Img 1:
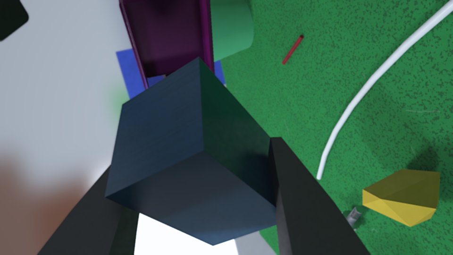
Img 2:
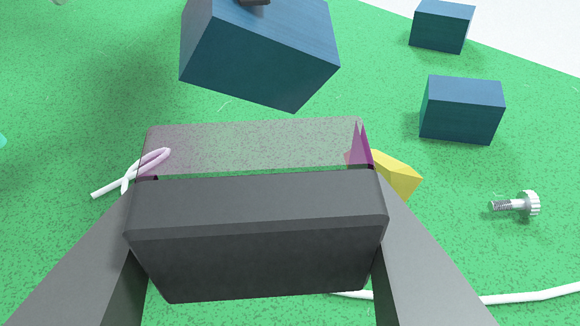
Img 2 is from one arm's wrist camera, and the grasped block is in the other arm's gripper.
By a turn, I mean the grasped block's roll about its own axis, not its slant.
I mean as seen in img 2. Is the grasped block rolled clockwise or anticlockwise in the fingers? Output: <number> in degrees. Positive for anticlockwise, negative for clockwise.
-31
